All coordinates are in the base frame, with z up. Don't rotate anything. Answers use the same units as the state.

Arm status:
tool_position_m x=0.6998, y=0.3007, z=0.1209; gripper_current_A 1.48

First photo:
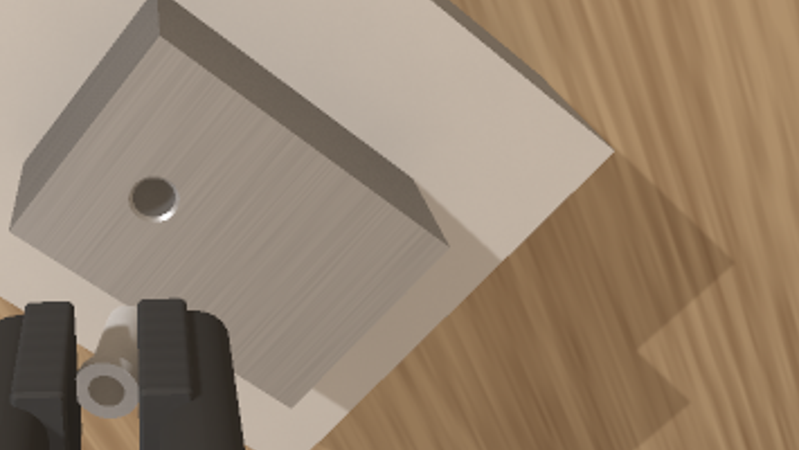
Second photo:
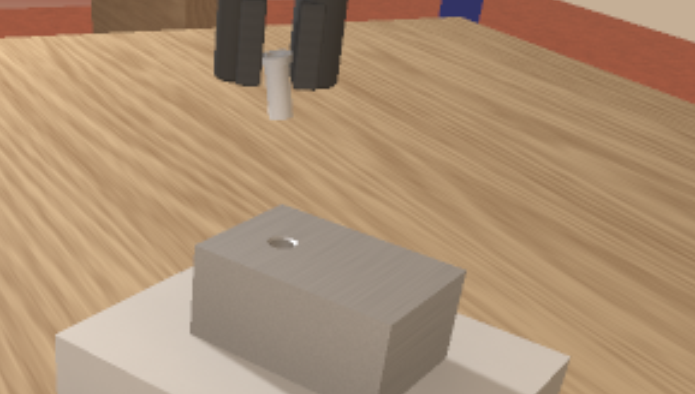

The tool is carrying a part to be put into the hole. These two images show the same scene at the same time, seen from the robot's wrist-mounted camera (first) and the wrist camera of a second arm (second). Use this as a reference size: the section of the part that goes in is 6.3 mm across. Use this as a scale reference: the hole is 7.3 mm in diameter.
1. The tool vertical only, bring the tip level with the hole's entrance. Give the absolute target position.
x=0.6998, y=0.3007, z=0.0841
